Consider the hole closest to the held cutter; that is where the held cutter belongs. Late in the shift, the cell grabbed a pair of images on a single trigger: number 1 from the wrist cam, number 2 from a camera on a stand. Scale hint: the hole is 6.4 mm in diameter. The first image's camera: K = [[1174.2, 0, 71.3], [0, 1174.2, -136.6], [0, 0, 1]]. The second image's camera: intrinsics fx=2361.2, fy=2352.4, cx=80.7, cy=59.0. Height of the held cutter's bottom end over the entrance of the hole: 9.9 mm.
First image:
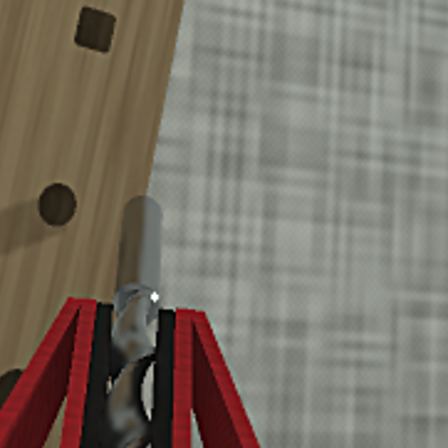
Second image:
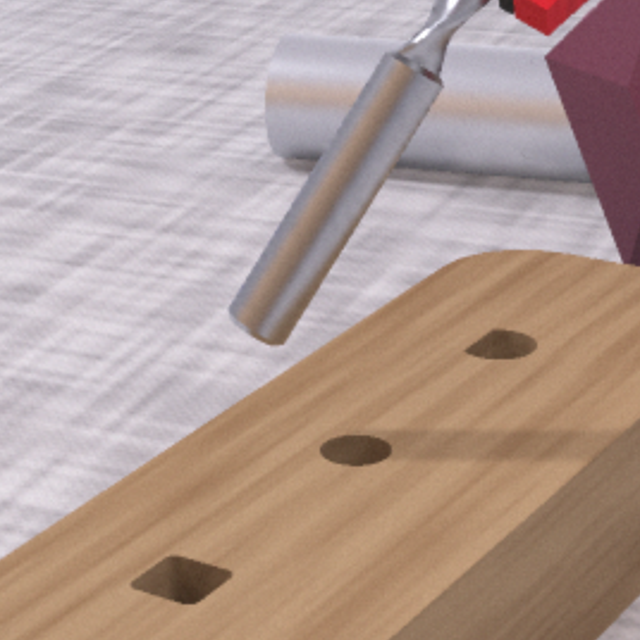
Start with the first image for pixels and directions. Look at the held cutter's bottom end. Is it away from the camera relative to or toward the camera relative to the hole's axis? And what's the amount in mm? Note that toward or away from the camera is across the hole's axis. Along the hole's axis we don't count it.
Away, 9.6 mm
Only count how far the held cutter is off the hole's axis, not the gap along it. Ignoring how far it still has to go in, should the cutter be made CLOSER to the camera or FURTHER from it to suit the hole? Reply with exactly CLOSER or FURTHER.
CLOSER
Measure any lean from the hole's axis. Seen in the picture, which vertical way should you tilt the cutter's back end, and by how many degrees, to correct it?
Up, 24°
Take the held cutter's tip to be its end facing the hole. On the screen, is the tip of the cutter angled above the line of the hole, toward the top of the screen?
Yes
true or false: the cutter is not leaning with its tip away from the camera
false
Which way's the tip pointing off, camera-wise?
Away from the camera.
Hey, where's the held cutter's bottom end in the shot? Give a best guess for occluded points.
(142, 213)
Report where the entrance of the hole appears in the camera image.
(57, 204)
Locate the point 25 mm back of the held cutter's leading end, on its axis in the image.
(136, 295)
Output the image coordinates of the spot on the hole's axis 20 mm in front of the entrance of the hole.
(114, 214)
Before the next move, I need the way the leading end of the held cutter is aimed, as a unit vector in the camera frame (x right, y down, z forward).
[0.09, -0.13, 0.99]
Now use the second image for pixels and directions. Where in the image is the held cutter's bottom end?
(252, 331)
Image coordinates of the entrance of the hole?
(355, 450)
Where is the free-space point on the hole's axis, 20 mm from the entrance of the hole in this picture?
(351, 238)
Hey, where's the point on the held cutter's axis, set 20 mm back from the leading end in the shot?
(369, 141)
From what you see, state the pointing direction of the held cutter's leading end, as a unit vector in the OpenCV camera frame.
[-0.51, 0.85, 0.10]
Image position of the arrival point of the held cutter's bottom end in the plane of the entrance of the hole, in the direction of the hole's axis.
(256, 433)
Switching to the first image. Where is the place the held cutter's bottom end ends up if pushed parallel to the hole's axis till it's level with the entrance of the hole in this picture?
(113, 208)
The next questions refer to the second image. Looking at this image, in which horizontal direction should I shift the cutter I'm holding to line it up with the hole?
To the right.
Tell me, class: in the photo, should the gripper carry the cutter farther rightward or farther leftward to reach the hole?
It should carry it farther rightward.
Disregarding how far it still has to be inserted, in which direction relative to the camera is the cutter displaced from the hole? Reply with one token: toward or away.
away
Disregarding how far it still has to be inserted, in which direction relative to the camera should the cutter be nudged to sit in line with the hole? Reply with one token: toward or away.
toward
